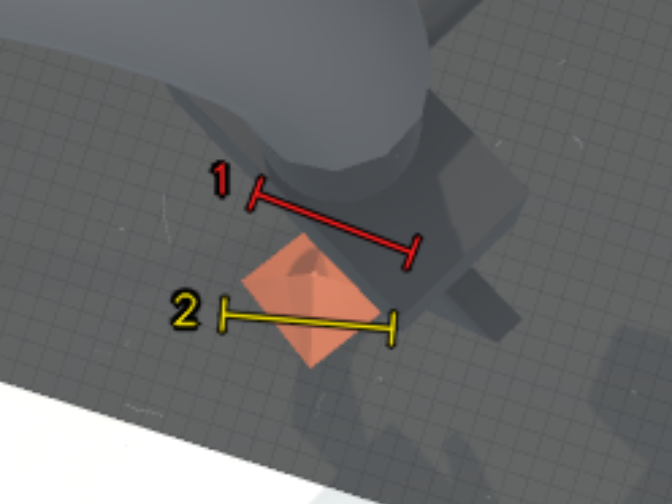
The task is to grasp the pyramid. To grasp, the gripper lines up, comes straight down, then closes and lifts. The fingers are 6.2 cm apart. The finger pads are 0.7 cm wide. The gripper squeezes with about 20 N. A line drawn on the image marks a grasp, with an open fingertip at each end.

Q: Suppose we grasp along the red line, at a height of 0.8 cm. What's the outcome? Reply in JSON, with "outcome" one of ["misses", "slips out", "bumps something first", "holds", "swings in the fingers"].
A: {"outcome": "slips out"}
